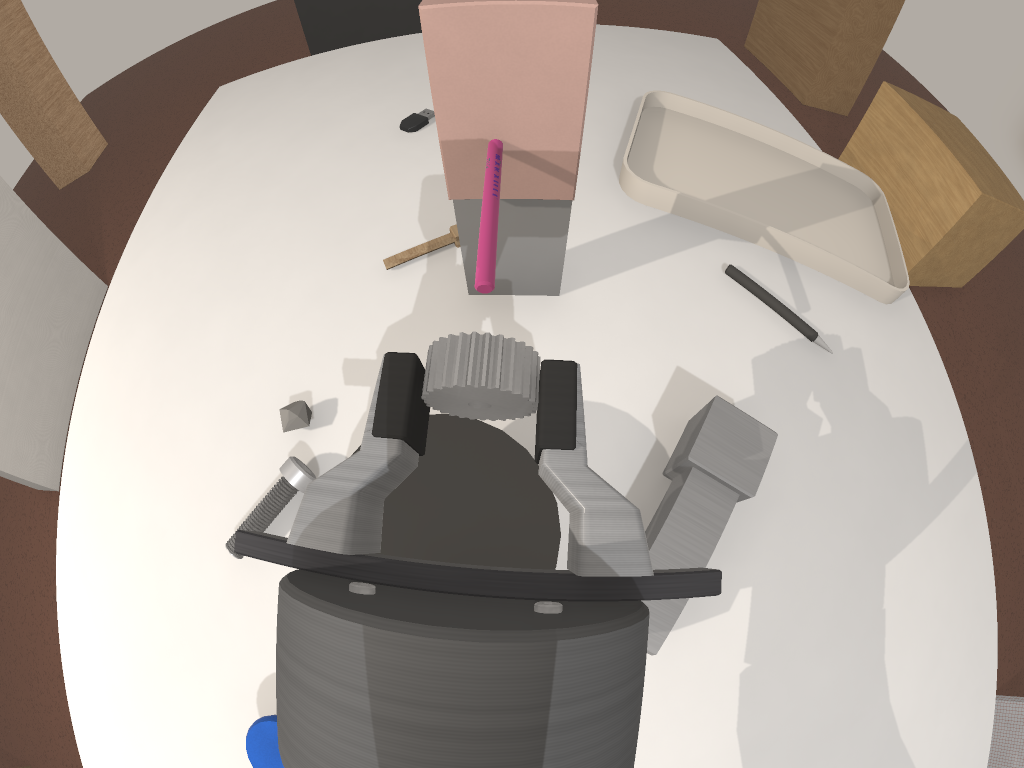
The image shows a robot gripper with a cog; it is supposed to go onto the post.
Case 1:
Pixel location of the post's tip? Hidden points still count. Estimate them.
(484, 289)
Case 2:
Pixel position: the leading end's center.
(484, 357)
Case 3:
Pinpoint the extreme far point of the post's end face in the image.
(484, 293)
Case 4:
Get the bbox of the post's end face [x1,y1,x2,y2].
[477, 284, 492, 293]
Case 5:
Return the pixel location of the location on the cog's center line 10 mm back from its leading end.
(480, 395)
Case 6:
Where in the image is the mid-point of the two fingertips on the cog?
(482, 372)
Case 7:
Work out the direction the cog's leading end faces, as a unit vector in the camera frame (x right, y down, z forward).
[0.06, -0.94, 0.35]
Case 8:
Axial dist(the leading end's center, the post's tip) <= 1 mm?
no
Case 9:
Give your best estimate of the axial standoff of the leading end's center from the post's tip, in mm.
17.6 mm
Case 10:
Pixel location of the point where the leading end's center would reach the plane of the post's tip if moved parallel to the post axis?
(487, 298)
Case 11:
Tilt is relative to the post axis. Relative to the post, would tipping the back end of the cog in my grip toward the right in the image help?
Yes
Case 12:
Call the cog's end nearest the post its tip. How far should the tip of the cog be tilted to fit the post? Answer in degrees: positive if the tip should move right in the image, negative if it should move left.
-2.1°
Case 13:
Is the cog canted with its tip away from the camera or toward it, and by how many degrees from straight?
Tip toward the camera, 3.2°
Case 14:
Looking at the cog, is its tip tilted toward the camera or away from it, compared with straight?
toward
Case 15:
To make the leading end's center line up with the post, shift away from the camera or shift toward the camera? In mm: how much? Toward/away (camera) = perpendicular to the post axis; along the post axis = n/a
toward, 4.4 mm
